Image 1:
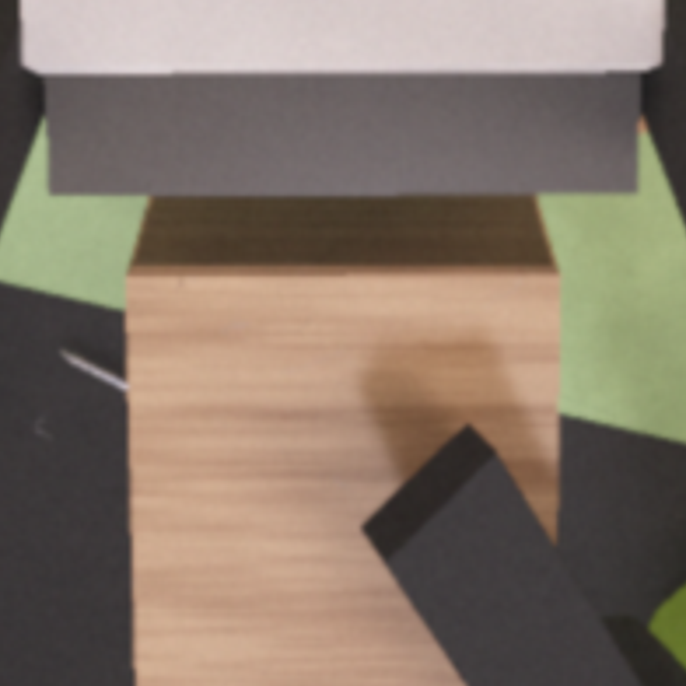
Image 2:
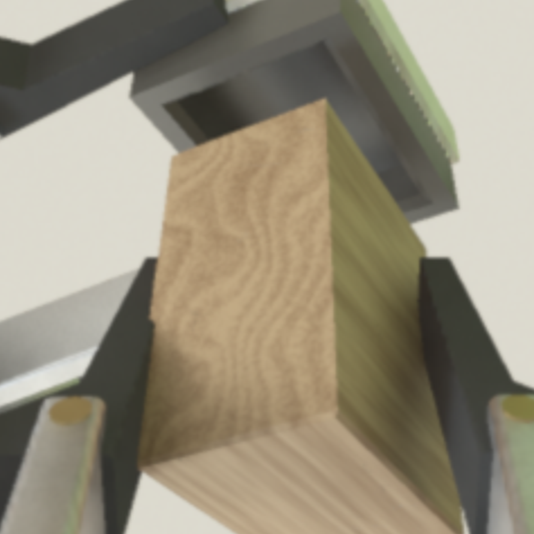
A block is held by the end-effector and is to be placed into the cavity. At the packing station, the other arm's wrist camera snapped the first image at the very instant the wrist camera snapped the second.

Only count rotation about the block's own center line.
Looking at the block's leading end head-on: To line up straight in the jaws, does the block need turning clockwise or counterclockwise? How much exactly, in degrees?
counterclockwise, 27 degrees

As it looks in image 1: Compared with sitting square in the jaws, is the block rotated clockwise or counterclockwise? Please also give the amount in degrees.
clockwise, 27 degrees

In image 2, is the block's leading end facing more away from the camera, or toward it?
away

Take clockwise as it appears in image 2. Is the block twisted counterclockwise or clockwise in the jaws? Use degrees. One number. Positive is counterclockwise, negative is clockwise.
27

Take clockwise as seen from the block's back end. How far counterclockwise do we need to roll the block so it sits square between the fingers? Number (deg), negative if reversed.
-27
